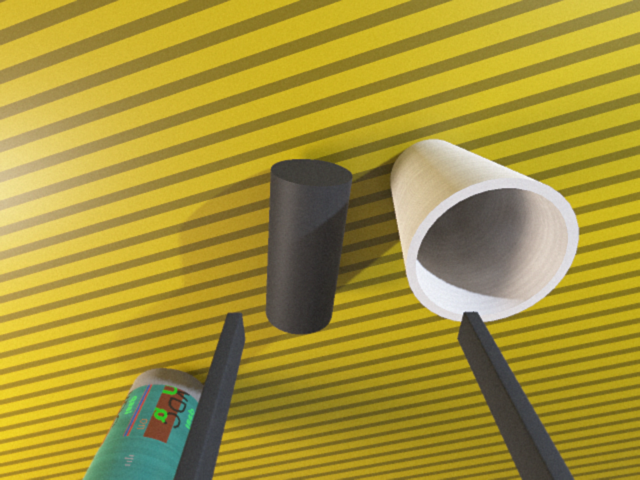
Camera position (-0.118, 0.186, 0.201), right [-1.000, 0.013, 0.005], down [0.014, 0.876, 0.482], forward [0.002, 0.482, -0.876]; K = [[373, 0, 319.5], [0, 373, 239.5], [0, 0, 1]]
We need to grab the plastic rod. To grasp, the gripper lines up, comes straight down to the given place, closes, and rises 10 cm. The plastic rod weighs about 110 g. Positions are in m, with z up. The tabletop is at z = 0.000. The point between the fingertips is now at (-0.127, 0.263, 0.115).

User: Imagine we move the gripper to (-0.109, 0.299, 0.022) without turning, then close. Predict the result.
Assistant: It's held firmly, and lifts cleanly.
